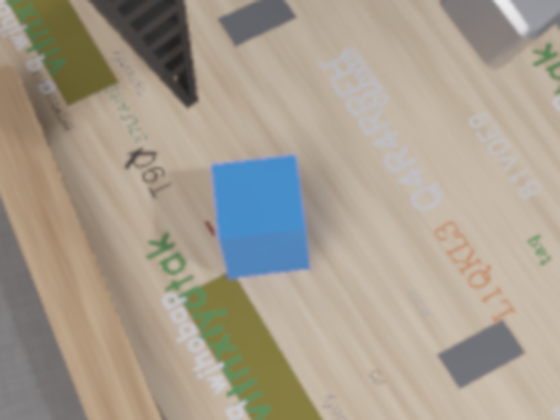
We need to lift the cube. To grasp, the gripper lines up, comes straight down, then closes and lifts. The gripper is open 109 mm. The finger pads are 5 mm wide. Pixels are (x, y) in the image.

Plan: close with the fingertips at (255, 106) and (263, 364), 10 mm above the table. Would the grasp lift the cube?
Yes
